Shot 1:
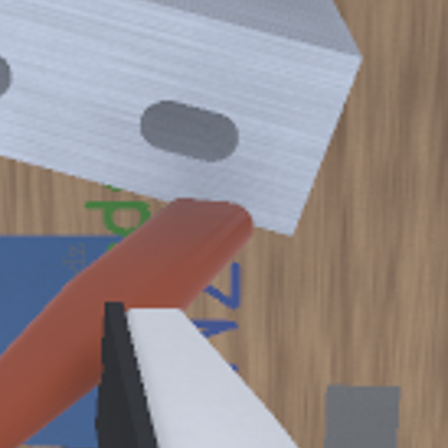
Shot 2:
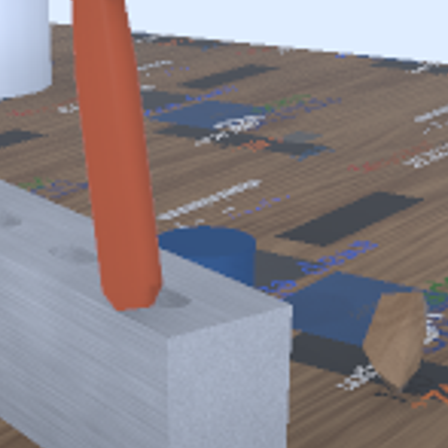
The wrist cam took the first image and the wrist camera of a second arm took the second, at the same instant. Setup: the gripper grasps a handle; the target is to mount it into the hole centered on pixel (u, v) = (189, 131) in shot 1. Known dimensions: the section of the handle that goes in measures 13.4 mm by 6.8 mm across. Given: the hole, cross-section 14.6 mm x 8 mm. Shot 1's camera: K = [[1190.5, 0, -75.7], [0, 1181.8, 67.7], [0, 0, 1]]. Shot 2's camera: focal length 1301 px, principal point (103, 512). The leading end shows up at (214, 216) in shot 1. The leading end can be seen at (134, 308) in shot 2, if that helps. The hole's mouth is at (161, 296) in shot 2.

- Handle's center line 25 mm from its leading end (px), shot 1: (165, 261)
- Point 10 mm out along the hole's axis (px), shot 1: (191, 159)
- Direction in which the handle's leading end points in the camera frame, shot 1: [0.47, -0.13, 0.87]
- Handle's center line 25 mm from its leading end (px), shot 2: (118, 177)
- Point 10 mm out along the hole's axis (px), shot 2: (161, 248)
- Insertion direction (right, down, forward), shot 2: [0.03, 0.88, 0.48]
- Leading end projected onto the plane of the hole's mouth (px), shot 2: (134, 318)
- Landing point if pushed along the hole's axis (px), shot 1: (214, 210)
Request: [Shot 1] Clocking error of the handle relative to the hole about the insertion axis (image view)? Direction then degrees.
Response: CCW 18 deg
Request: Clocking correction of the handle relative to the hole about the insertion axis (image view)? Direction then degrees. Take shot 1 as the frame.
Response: CW 18 deg
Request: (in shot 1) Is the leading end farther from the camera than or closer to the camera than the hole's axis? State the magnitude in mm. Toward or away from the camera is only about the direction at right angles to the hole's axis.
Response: 13.3 mm farther
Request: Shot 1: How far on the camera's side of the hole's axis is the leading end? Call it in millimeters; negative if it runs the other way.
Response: -13.3
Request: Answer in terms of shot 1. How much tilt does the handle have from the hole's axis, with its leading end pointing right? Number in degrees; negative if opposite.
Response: 16
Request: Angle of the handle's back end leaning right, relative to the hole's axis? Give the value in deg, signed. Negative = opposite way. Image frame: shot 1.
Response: -16
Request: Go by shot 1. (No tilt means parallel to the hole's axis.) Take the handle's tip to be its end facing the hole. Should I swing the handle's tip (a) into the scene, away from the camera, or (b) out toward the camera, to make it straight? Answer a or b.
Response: b
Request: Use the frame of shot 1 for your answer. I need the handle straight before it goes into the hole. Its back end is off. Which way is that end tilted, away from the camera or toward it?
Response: Toward the camera.
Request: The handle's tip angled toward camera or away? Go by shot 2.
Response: toward
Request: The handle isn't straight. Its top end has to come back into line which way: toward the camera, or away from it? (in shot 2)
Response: toward
